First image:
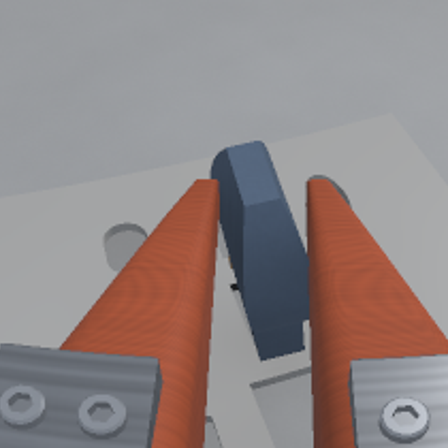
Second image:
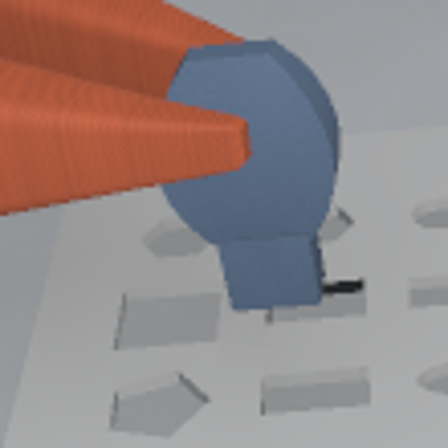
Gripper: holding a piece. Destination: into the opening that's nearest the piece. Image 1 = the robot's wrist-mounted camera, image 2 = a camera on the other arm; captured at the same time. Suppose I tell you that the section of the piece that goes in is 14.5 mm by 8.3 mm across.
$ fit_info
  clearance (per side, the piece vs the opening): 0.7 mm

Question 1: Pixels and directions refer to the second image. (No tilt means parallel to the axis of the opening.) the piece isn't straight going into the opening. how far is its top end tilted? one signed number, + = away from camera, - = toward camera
+3.7°

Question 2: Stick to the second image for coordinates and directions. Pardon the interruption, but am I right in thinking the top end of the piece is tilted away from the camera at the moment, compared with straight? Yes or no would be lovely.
Yes

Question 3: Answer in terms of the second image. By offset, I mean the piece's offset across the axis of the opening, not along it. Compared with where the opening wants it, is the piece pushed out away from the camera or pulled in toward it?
Pushed out

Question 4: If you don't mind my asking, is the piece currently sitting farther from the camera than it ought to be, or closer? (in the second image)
farther

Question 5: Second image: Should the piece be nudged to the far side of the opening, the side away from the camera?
No

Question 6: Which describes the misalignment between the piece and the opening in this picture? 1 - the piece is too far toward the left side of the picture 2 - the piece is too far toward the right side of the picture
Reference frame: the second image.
1

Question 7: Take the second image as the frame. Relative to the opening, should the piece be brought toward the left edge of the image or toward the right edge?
It should be brought toward the right edge.

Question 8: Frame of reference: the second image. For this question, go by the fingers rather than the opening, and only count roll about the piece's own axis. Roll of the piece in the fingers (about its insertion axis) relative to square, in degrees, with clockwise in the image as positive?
-14.7°

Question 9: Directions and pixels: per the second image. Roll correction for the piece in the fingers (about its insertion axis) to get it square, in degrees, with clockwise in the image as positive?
14.7°

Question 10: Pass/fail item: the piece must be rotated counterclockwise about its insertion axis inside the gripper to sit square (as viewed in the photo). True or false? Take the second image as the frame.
False

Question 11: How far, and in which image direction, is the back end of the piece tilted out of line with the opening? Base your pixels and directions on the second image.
2.2° to the left

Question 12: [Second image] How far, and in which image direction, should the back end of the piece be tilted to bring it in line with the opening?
2.2° to the right

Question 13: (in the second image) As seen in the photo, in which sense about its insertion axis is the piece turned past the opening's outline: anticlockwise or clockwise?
clockwise

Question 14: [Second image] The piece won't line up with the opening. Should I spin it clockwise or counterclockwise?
Spin it 4.3° counterclockwise.
